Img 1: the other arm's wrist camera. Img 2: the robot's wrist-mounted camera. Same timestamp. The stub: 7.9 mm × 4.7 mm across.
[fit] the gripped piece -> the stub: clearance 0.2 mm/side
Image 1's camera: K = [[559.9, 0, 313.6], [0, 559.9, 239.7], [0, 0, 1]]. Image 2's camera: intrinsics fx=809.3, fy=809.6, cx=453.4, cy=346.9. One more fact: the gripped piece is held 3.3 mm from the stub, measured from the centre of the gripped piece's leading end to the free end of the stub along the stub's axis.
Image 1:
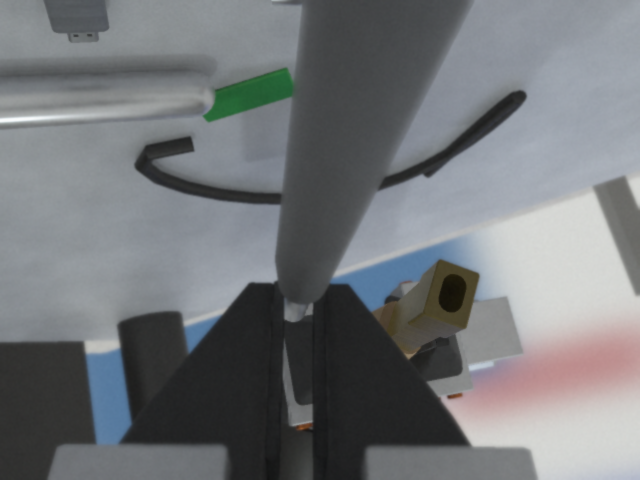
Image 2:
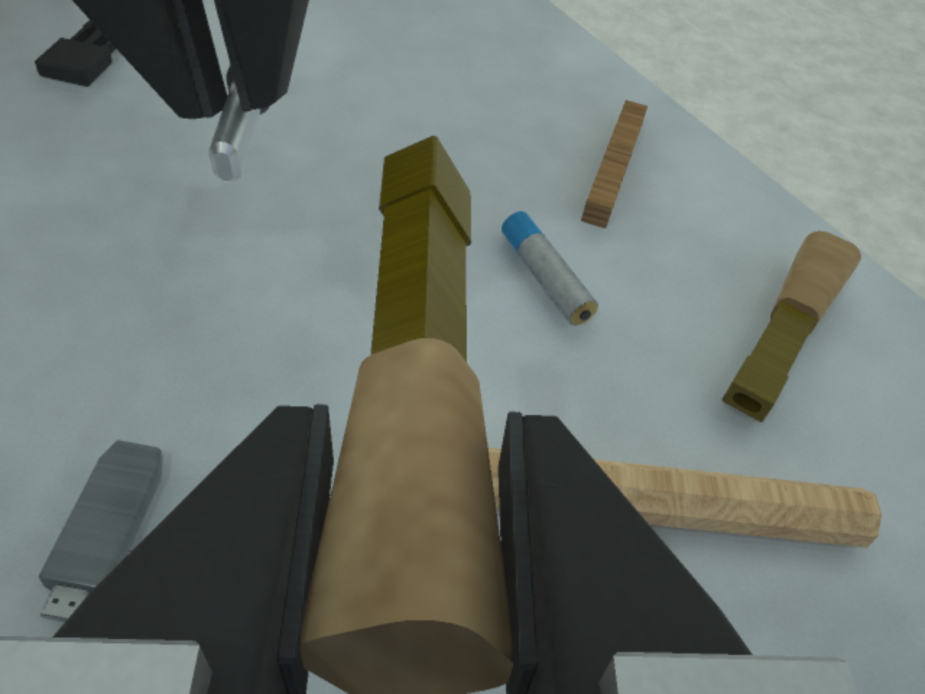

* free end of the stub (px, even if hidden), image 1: (291, 302)
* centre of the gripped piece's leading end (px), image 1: (452, 293)
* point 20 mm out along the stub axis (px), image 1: (286, 321)
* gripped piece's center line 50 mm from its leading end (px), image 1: (394, 332)
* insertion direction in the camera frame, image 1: [0.10, -0.31, -0.94]
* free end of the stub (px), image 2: (223, 167)
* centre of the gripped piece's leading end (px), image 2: (428, 175)
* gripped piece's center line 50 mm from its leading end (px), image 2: (417, 436)
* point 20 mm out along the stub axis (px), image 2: (196, 249)
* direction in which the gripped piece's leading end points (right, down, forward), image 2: [0.00, -0.75, 0.67]
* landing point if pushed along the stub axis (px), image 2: (428, 162)
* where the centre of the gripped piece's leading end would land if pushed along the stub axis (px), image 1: (458, 289)
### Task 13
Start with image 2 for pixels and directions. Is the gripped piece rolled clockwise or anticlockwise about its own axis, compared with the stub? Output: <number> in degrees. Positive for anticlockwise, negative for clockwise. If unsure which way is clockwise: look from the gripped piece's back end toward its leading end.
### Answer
28.7
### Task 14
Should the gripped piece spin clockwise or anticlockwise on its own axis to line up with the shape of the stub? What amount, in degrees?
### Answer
clockwise, 28.7 degrees
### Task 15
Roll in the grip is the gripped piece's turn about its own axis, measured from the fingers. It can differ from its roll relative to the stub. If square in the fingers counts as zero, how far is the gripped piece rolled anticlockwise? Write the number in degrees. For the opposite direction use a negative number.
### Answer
30.2
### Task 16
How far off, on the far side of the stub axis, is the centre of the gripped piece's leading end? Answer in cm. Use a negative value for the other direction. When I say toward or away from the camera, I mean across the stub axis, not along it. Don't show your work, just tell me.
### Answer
-0.9
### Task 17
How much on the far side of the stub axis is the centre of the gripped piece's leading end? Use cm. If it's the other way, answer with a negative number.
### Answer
-0.9
